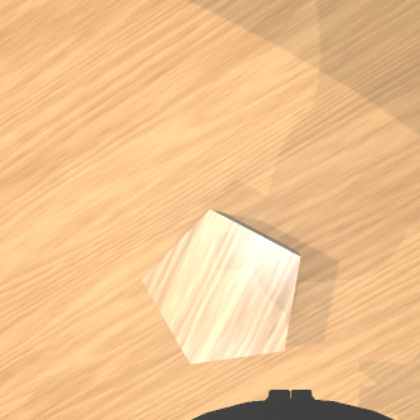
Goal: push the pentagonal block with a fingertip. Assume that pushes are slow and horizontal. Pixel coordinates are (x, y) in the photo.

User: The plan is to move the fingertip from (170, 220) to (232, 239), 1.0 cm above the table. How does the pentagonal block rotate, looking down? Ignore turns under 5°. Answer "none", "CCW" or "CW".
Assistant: CW
